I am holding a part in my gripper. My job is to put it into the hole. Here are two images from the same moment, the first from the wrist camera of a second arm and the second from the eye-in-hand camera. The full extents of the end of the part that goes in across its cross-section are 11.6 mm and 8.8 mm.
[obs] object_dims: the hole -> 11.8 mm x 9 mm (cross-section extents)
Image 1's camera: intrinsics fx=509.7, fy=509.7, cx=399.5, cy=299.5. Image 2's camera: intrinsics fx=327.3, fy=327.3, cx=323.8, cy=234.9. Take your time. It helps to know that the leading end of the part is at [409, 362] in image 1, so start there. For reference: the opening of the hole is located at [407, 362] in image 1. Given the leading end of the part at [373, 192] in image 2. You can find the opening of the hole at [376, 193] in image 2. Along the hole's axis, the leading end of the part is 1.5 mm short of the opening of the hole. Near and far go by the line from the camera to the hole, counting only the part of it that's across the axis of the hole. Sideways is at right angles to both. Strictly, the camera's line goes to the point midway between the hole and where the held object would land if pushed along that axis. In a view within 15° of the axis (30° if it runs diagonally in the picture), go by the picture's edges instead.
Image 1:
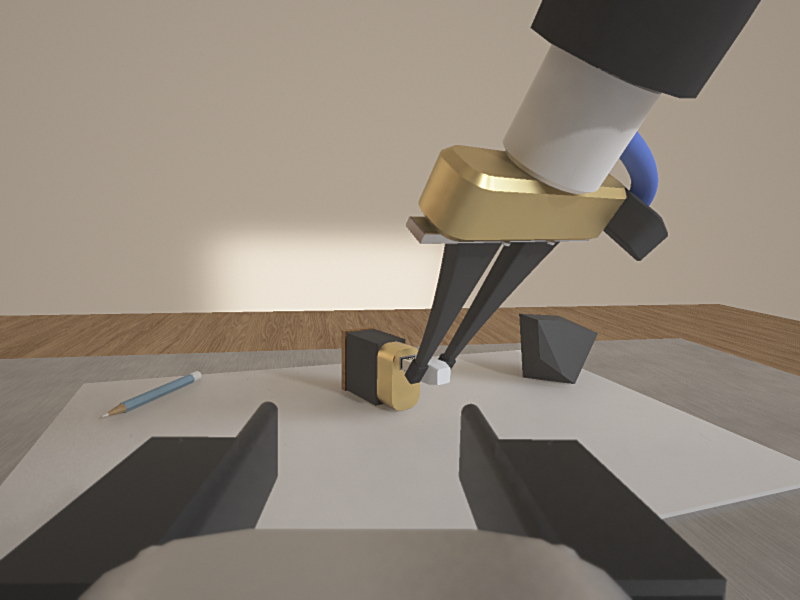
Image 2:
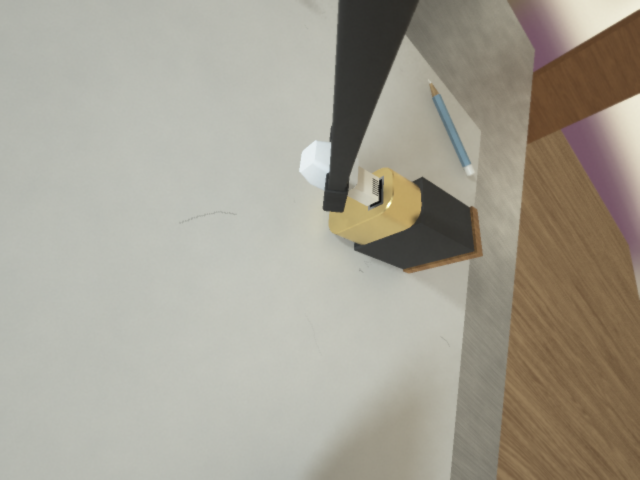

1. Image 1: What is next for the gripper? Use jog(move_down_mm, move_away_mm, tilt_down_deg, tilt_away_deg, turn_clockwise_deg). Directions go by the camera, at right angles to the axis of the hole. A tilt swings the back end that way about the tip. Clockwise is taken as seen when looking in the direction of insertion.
jog(-0.1, 0.0, 0, 0, 0)
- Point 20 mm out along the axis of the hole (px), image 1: [426, 369]
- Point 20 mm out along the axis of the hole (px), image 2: [341, 174]
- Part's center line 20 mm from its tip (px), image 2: [338, 173]
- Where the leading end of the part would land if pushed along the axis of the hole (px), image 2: [375, 193]
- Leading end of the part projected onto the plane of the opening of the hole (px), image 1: [407, 362]
